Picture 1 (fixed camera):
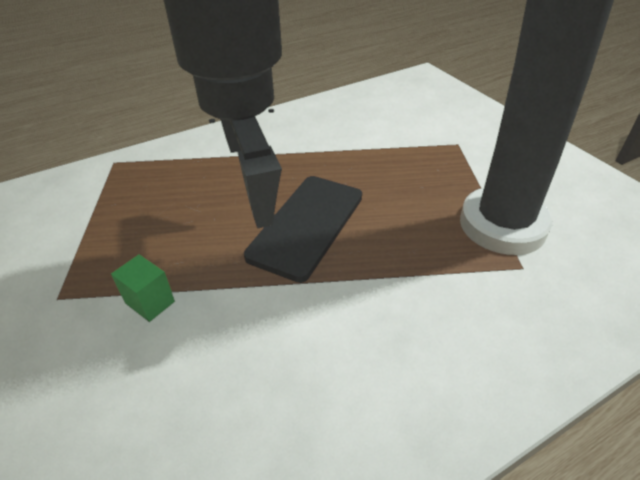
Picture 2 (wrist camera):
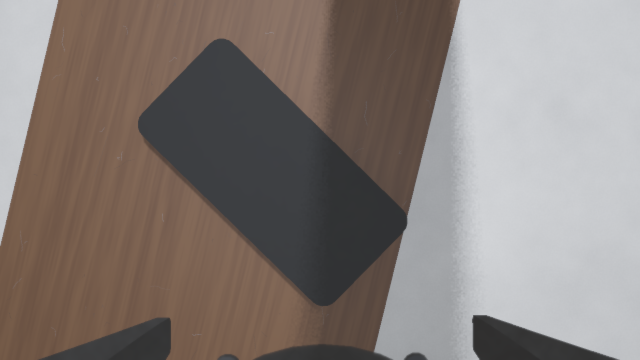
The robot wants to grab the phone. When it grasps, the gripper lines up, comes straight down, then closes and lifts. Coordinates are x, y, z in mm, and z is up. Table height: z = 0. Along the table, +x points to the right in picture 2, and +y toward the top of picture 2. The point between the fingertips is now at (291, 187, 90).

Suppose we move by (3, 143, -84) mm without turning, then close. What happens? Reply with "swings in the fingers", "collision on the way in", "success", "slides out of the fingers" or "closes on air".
closes on air
